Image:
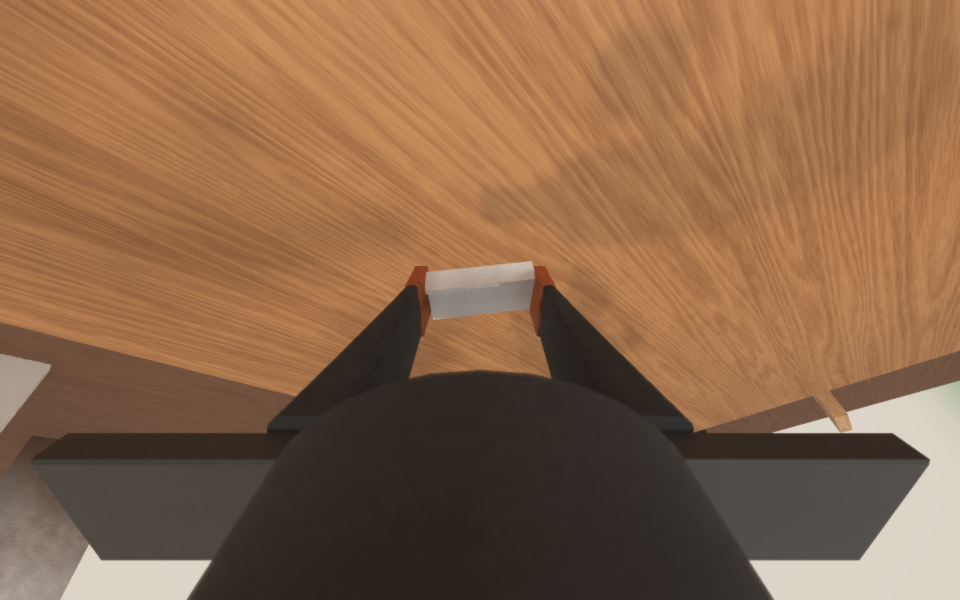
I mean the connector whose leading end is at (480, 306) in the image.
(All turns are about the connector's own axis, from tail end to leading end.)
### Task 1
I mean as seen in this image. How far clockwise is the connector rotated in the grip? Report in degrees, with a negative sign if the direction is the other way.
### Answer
-8
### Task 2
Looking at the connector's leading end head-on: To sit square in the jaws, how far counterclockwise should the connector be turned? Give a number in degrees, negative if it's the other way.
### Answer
8
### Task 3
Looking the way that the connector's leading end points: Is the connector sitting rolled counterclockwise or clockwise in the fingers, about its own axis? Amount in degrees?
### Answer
8° counterclockwise
